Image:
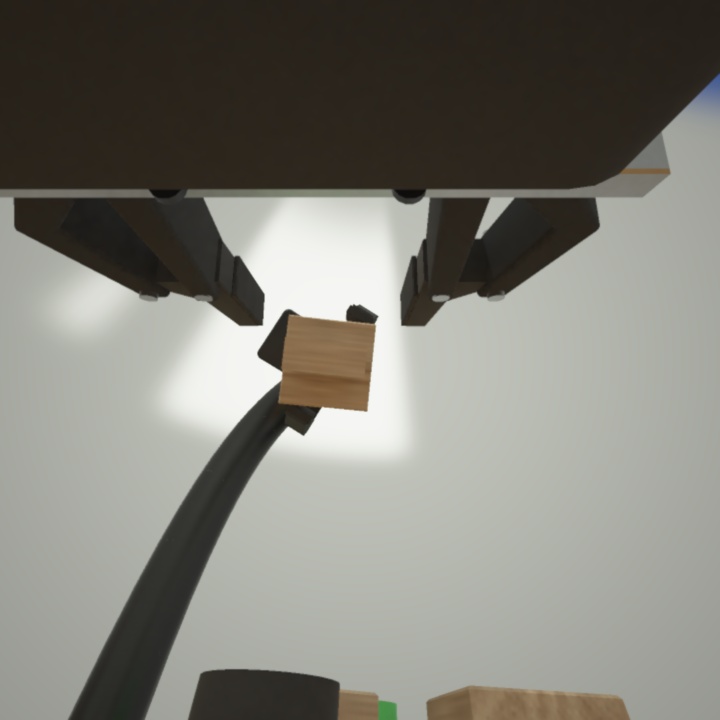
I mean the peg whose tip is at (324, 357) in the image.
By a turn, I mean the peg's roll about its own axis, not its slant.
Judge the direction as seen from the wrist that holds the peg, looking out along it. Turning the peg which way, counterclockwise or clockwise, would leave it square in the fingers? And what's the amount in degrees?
Counterclockwise, 26 deg
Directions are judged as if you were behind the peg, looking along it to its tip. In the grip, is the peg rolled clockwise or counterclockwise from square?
Clockwise
